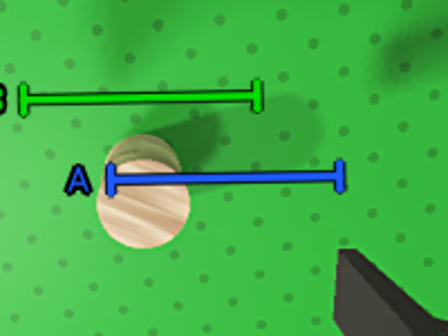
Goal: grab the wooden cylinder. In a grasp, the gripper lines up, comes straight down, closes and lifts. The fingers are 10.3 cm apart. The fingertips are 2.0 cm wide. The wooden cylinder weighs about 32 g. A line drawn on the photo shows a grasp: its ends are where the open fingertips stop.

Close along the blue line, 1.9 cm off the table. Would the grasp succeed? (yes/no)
no
